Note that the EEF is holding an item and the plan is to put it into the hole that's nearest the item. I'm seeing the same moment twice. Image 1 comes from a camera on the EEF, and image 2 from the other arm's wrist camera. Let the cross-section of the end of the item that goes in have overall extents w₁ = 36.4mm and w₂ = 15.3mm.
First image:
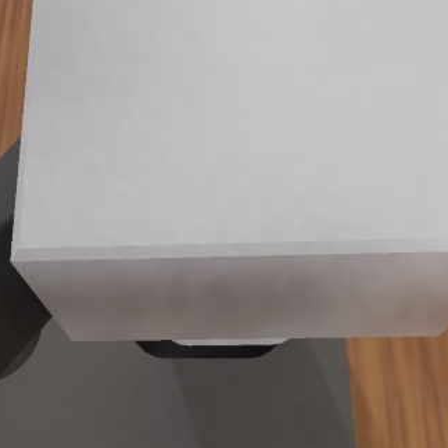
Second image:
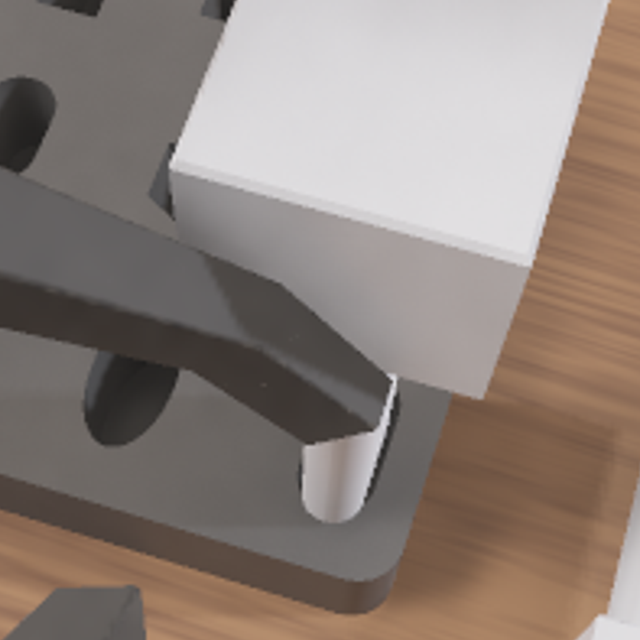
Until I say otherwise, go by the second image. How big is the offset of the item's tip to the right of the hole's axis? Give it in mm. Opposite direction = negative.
0
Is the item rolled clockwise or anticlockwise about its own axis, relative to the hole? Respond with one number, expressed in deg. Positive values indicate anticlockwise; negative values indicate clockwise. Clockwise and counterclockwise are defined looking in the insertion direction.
1
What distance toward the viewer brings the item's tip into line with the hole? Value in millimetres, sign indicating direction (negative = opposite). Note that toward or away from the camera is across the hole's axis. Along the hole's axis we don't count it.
-6
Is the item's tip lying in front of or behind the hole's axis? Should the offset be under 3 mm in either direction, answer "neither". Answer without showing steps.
in front
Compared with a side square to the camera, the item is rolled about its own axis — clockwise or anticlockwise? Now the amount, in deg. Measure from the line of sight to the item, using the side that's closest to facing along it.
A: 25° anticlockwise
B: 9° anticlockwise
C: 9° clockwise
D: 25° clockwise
C
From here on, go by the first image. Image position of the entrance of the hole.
(206, 321)
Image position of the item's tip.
(229, 316)
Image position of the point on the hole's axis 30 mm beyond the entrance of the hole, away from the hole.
(205, 288)
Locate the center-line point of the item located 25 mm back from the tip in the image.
(231, 288)
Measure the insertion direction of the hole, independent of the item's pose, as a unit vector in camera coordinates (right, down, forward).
[0.08, 0.42, 0.90]
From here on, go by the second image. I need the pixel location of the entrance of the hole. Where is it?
(349, 440)
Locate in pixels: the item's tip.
(345, 456)
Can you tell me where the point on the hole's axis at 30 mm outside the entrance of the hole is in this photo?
(358, 378)
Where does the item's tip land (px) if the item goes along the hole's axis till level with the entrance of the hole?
(344, 461)
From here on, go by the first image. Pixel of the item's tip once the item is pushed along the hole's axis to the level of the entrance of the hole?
(228, 318)
